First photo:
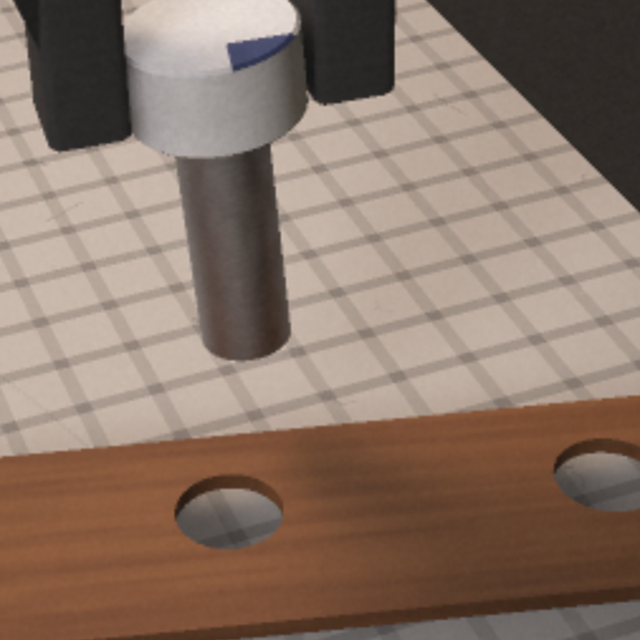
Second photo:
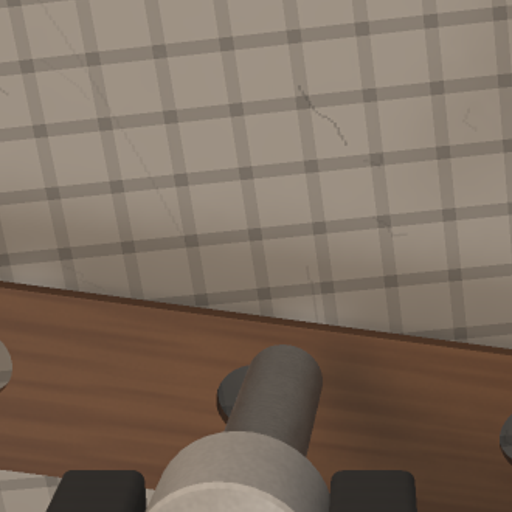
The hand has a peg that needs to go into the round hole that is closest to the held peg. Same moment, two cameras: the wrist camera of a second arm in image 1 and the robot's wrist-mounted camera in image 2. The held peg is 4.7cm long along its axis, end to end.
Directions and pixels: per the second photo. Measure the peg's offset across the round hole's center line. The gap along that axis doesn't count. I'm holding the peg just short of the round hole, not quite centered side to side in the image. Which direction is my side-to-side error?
Rightward.
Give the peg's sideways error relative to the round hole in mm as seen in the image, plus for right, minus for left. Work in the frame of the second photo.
+4 mm
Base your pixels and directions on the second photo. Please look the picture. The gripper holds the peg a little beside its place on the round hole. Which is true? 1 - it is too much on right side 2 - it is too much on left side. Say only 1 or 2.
1
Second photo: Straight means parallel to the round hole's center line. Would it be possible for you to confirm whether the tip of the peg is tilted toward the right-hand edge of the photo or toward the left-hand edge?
It is tilted toward the right-hand edge.
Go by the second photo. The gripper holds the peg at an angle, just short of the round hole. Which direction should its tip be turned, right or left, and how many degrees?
Left, 4.0 degrees
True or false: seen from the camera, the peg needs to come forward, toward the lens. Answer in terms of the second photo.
False
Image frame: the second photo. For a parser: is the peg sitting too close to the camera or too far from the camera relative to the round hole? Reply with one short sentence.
It is too close to the camera.
